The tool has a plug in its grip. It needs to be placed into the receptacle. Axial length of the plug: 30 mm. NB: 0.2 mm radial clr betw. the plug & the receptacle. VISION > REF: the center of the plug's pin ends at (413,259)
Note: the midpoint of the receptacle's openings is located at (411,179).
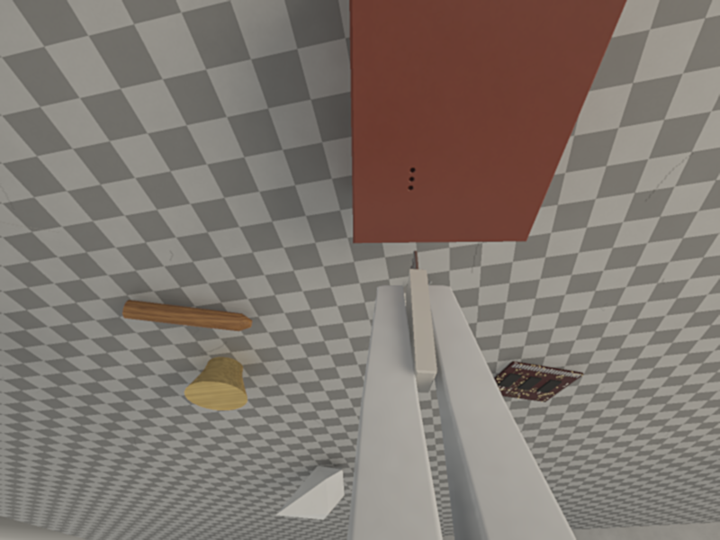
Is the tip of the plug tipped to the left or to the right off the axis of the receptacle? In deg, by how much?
5° right
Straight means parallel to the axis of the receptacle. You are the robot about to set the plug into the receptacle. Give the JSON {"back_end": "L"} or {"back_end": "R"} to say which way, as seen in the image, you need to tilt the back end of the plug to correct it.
{"back_end": "R"}
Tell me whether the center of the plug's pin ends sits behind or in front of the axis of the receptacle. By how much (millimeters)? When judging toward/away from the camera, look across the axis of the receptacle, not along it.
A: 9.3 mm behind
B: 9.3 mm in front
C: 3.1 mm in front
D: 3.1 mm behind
A
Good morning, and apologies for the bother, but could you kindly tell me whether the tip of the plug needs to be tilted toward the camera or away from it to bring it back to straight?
Away
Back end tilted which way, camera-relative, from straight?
Away from the camera.
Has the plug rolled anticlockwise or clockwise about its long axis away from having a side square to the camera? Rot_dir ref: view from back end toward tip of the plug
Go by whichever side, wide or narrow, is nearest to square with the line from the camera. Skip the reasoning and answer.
clockwise
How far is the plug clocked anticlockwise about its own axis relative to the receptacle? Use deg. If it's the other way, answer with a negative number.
-1
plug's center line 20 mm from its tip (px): (419,332)
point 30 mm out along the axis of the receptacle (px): (430,256)
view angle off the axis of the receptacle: 31°
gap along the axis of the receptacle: 19.7 mm
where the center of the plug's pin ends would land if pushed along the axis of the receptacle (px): (404,211)
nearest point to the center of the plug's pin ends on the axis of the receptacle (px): (422,225)
